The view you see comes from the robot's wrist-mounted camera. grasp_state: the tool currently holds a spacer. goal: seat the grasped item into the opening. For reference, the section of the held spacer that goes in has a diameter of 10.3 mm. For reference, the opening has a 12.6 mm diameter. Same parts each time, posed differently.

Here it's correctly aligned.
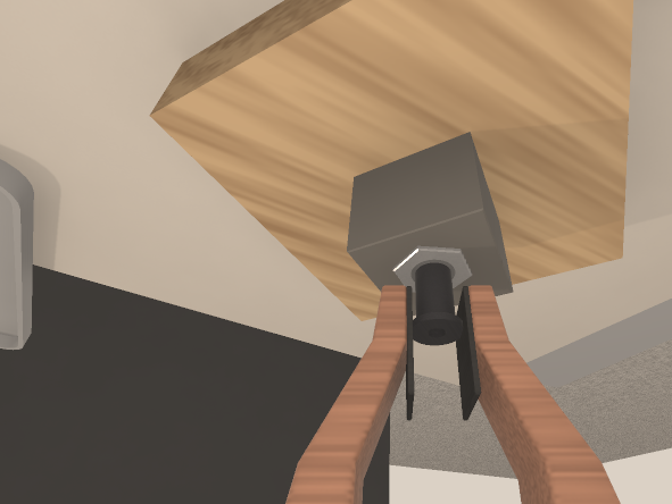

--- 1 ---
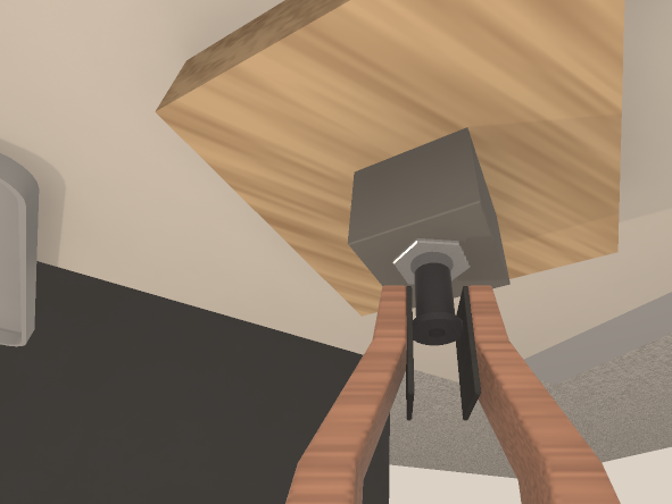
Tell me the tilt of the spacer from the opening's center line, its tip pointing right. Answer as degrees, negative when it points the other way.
0

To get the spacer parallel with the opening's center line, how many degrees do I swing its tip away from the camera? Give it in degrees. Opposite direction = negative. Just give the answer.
0

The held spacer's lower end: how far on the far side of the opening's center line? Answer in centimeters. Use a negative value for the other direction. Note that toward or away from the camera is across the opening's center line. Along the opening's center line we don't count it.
-0.10

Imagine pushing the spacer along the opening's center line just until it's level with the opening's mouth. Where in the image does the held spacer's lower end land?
[431, 263]

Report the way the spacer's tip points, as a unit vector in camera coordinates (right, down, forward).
[-0.01, -0.83, 0.55]

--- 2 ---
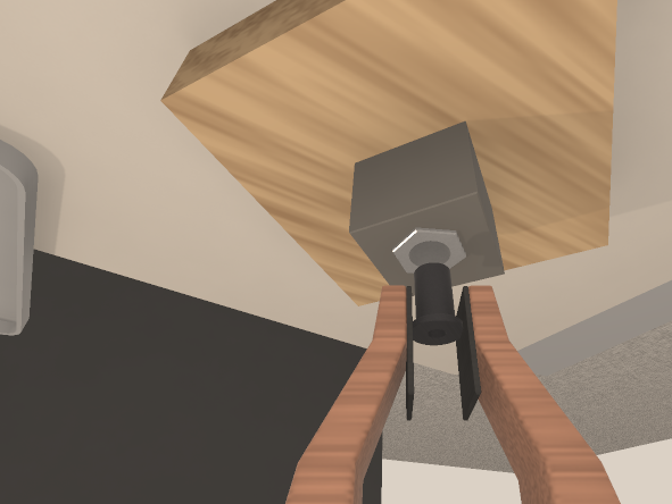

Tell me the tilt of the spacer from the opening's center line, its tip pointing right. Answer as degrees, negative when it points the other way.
0

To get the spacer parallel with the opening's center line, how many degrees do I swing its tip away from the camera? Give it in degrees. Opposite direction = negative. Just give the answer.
1

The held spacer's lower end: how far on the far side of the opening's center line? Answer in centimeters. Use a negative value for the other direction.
-0.27

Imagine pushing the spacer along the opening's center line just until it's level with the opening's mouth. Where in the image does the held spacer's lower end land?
[430, 249]

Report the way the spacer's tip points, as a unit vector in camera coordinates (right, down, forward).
[-0.02, -0.85, 0.53]

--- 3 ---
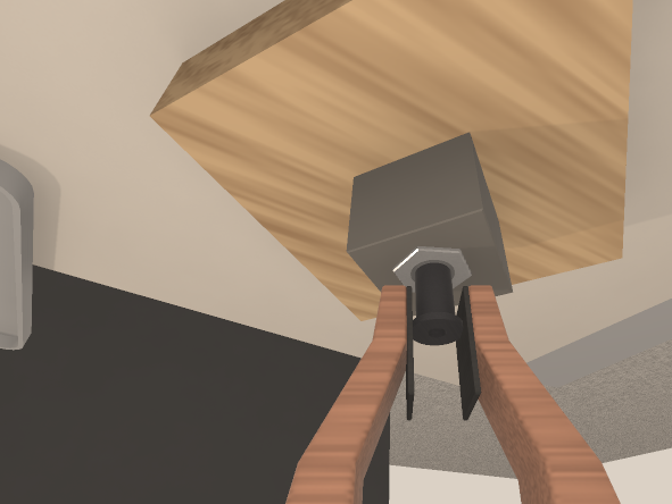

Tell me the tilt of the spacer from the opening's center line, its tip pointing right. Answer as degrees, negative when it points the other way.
0

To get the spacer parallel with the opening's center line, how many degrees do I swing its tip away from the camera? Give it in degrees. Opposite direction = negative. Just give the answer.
0

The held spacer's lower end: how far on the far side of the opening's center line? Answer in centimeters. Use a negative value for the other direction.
-0.01

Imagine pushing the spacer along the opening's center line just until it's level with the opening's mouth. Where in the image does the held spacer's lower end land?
[432, 273]

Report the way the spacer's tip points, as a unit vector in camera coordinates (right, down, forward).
[0.00, -0.83, 0.55]

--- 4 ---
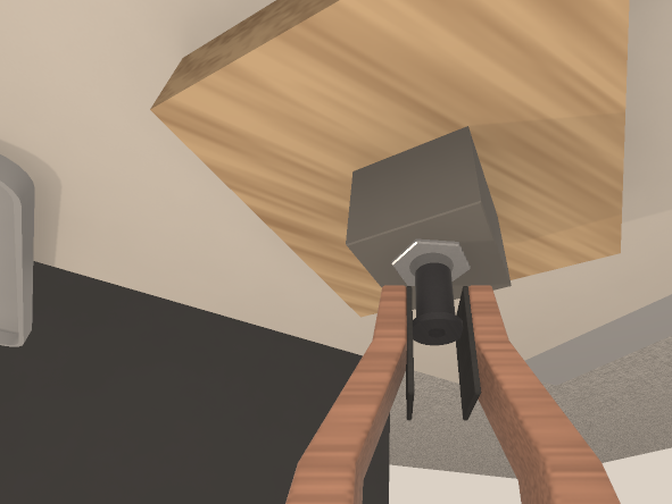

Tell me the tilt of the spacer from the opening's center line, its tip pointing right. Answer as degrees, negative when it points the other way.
0

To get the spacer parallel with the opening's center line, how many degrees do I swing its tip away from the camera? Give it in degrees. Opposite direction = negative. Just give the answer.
0

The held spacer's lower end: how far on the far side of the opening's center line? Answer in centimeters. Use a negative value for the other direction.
0.05

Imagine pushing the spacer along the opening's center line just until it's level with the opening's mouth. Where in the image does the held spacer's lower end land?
[432, 268]

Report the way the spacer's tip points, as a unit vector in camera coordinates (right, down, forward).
[0.00, -0.83, 0.55]

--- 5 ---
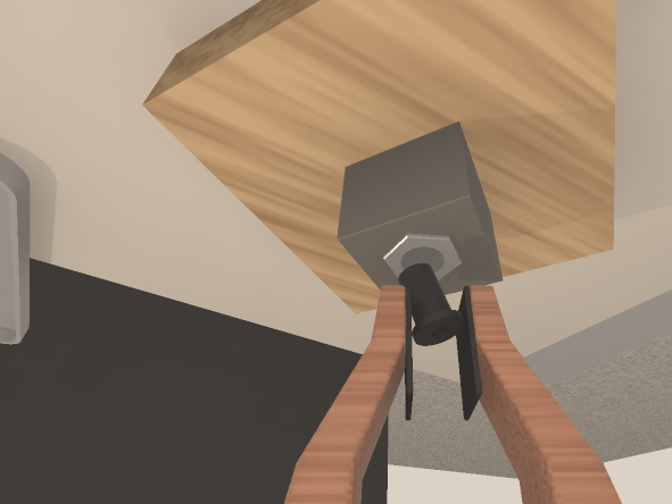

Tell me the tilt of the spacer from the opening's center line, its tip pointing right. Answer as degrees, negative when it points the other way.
-18

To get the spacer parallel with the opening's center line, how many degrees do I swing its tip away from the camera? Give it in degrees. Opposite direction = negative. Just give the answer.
2

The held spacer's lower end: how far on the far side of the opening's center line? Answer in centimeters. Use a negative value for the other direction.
0.06

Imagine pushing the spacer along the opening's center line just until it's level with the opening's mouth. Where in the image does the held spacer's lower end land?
[414, 263]

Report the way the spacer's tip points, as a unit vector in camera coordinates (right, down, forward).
[-0.31, -0.80, 0.52]

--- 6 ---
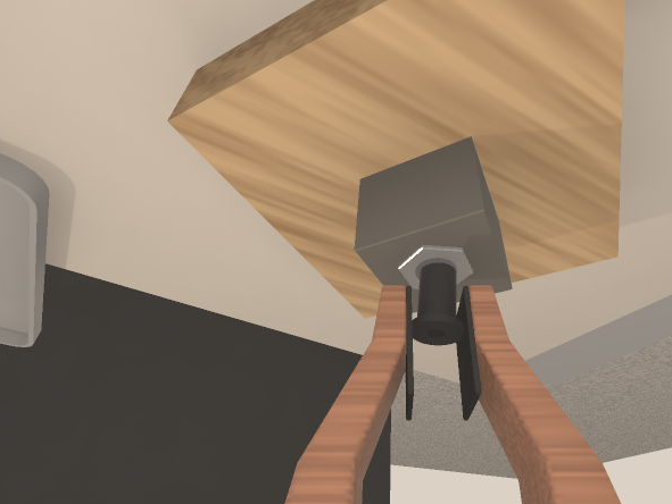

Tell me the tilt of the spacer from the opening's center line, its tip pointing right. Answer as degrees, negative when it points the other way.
5

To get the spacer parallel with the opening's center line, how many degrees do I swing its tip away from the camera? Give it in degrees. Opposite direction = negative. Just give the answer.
2

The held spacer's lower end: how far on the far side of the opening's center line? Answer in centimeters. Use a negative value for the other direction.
-0.45

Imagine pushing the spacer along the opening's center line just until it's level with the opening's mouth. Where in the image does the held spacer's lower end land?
[437, 261]

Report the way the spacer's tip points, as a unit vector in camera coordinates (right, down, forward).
[0.08, -0.85, 0.52]

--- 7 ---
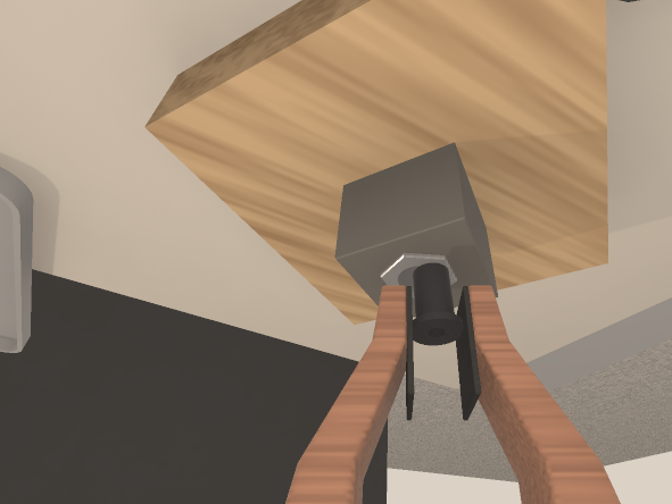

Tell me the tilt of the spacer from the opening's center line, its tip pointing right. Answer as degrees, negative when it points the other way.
-2

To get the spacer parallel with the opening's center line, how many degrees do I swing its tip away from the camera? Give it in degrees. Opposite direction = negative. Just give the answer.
0

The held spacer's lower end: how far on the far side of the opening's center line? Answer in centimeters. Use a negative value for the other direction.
-0.33

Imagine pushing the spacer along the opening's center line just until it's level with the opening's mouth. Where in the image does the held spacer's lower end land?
[430, 271]

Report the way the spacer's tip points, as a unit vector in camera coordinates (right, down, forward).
[-0.03, -0.83, 0.56]
